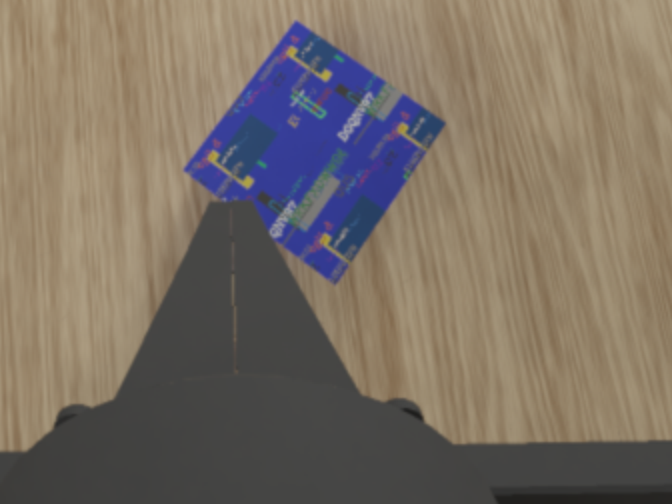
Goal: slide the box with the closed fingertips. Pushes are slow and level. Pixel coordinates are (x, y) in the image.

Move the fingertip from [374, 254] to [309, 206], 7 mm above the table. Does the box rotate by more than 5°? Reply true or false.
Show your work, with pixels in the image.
In the image, it goes mostly left.
The center of mass is at [302, 155]. Projected to the push's height, it's at [295, 160].
The push's line passes below the center of mass.
Pushing left, below the center of mass, turns it clockwise.
Answer: true
